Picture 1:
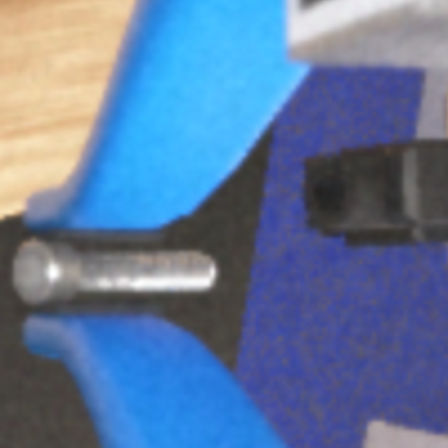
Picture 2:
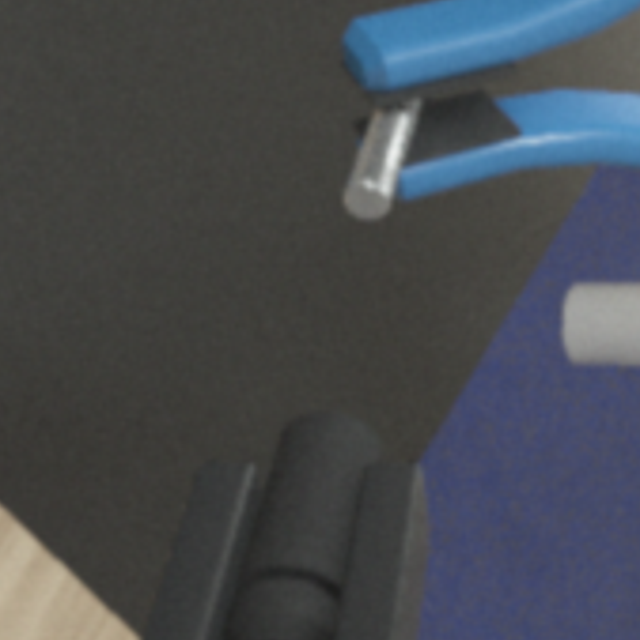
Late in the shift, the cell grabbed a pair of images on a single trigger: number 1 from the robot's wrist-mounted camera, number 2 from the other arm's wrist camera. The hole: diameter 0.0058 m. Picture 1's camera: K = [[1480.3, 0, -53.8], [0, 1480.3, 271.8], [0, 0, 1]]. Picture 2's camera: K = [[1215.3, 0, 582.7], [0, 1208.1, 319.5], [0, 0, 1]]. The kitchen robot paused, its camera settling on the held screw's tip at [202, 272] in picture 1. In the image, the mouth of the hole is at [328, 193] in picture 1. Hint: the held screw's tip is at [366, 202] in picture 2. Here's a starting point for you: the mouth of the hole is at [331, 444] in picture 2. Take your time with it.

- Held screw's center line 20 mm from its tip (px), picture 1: [93, 272]
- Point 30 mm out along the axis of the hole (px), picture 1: [181, 193]
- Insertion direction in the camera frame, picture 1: [0.80, -0.04, 0.60]
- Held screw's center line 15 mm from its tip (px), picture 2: [389, 135]
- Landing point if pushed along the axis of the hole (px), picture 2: [320, 365]
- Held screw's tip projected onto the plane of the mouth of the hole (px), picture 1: [333, 265]
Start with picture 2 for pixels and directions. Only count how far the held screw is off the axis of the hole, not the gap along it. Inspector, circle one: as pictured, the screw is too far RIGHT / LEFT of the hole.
Left
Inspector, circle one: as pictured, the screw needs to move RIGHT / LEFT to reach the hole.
Right
